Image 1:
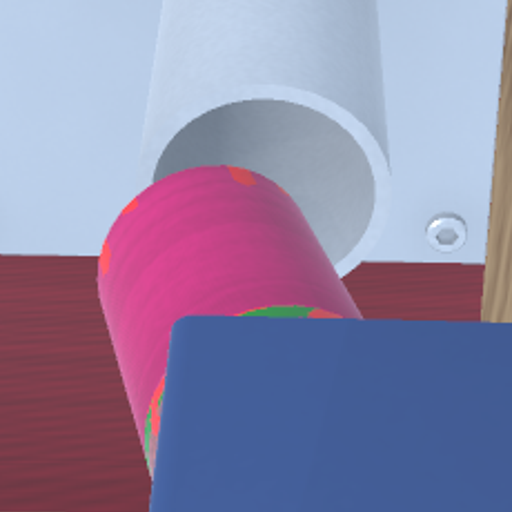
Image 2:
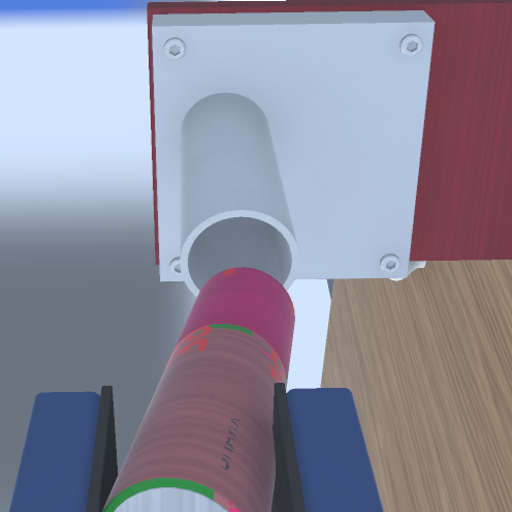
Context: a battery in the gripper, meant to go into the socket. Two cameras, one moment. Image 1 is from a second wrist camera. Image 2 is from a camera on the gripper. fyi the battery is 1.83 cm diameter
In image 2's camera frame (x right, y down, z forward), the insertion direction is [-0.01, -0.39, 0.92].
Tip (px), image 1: (205, 265)
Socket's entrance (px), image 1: (263, 195)
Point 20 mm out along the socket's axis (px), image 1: (258, 342)
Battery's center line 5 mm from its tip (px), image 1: (217, 292)
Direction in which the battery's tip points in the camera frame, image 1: [-0.26, -0.22, 0.94]
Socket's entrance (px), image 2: (239, 262)
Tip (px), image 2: (244, 314)
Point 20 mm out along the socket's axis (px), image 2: (247, 328)
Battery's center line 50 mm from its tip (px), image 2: (199, 476)
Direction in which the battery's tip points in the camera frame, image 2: [0.18, -0.16, 0.97]
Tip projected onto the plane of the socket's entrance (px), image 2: (241, 282)
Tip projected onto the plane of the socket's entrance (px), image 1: (211, 196)

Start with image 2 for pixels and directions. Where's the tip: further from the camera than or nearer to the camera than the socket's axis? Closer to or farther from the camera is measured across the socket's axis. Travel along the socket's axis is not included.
Further

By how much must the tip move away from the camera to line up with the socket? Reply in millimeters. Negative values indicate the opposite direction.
-4.6

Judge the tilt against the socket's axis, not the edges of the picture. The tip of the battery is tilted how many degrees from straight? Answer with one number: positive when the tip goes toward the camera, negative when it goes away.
-15°

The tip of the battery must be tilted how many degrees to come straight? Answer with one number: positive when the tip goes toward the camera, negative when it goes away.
+15°

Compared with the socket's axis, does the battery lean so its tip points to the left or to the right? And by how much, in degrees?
Right, 9 degrees

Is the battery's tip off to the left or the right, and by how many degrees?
The right, 9°

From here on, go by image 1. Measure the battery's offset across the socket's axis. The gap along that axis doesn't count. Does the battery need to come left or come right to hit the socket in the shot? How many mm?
Right, 4.6 mm

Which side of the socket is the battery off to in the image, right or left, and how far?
Left, 4.6 mm
